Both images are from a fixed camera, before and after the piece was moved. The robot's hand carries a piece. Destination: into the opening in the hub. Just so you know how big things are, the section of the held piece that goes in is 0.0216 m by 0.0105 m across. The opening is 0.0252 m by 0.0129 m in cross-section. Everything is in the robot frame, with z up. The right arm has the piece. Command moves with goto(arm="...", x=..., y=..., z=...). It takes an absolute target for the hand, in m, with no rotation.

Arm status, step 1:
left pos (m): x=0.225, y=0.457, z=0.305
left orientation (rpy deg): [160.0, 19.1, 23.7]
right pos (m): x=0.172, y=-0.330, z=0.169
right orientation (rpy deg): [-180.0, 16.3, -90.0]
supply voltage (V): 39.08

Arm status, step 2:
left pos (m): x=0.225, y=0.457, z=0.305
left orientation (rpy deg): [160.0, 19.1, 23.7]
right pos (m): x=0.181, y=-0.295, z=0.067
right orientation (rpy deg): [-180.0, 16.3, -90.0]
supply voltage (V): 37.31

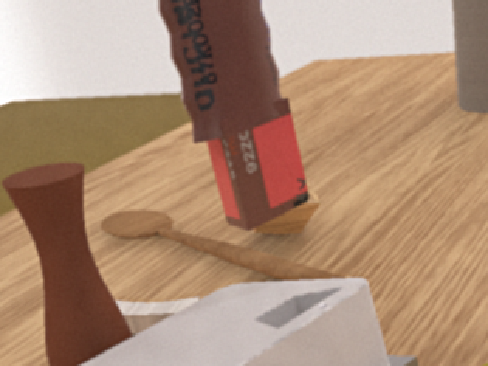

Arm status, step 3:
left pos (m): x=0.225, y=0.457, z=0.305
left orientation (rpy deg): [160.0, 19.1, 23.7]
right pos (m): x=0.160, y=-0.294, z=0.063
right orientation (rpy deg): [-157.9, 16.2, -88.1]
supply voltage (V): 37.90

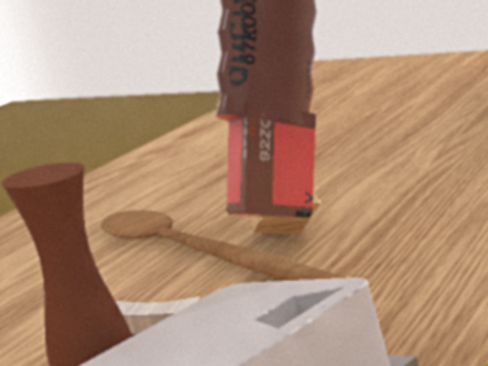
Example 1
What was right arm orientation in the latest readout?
[-157.9, 16.2, -88.1]
